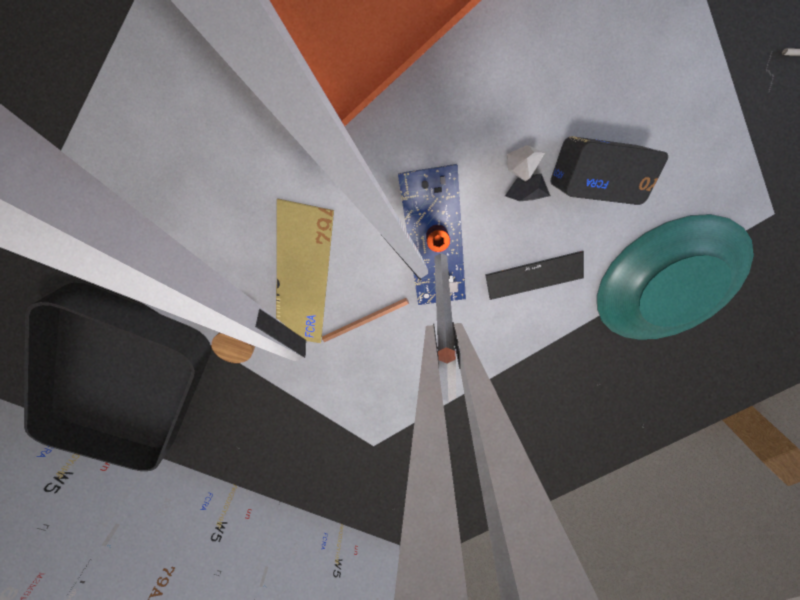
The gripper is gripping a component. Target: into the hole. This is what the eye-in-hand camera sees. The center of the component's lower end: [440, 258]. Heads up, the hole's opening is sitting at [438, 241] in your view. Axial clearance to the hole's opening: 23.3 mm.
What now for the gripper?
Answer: Swing the component's tail end 5° right and 10° toward the camera, pivoting on its tip. Twist it 3° counterclockwise, as seen from its tail end. Move the component 0.8 mm right and 1.1 mm toward the camera. Then slide it straight in.
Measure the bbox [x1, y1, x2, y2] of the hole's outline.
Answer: [432, 235, 444, 247]
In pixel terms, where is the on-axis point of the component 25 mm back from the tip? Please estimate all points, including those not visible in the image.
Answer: [442, 285]
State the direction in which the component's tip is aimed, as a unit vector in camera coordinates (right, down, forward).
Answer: [0.04, -0.68, 0.73]
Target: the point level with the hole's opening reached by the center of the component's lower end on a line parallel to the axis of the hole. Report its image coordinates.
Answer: [437, 243]
